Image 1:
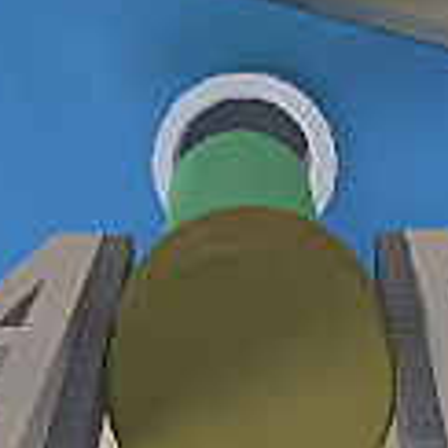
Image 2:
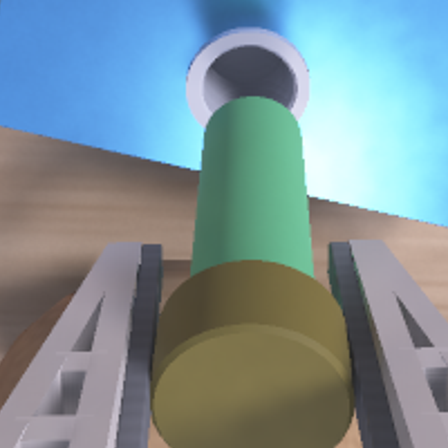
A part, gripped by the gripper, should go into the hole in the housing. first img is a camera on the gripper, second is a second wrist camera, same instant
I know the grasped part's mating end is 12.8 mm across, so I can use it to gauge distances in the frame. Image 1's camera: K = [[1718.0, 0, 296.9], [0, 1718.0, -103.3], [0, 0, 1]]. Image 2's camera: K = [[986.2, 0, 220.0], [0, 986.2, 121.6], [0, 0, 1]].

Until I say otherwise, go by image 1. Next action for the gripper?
Swing the part's back end 2° left, pivoting on its tip. Then slide it straight in.

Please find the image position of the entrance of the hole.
x=244, y=164

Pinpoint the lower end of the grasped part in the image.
x=239, y=201

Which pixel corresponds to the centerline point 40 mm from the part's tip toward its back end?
x=249, y=347

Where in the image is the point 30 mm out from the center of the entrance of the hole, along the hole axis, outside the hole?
x=237, y=246

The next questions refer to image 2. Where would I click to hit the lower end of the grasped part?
x=252, y=140

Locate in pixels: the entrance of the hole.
x=248, y=89

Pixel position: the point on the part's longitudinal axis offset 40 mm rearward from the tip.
x=251, y=349

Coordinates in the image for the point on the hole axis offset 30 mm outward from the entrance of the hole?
x=256, y=204

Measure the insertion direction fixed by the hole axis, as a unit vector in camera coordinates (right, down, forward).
[-0.01, -0.47, 0.88]

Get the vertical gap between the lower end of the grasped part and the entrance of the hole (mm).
14.9 mm

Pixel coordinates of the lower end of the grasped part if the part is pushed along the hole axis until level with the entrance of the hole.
x=248, y=89

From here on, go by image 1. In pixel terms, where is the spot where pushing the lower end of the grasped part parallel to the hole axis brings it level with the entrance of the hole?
x=243, y=164
